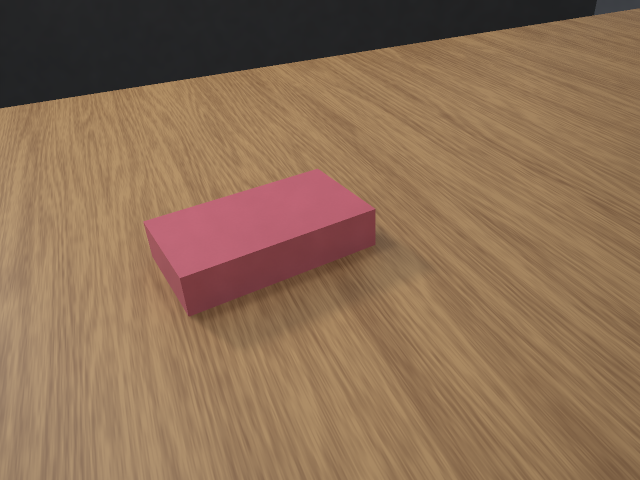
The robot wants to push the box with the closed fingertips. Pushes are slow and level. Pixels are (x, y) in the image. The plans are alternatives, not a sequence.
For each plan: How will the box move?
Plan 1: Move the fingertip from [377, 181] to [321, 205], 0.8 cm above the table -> It slides along with almost no turn.
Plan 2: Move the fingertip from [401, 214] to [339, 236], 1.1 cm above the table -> It slides, and turns clockwise by about 15° (seen from above).
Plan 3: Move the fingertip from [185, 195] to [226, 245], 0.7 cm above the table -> It slides, and turns counterclockwise by about 25° (seen from above).
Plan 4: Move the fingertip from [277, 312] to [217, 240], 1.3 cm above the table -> It slides, and turns clockwise by about 35° (seen from above).
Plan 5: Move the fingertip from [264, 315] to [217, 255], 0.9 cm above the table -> It slides, and turns clockwise by about 30° (seen from above).
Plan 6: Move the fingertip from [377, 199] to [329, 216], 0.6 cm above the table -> It slides along with almost no turn.
